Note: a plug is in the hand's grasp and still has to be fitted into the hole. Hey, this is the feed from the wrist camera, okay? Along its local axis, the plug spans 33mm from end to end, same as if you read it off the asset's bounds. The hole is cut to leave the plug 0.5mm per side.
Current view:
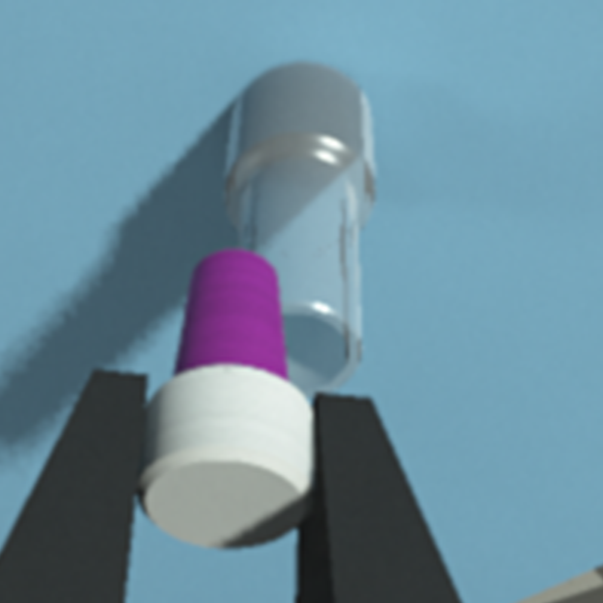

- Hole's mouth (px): [294, 354]
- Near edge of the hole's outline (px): [298, 313]
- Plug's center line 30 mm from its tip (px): [225, 484]
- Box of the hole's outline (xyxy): [241, 313, 348, 391]
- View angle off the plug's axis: 44°
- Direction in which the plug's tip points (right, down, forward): [0.06, -0.77, 0.63]
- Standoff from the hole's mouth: 2 mm
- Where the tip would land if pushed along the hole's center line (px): [235, 271]
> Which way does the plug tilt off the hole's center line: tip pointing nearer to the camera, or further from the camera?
Nearer
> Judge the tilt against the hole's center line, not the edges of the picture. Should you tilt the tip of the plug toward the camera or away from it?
away
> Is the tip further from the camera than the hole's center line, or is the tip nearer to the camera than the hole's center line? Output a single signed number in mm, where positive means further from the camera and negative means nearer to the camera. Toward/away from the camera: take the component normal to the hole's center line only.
-13
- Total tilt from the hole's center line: 5°
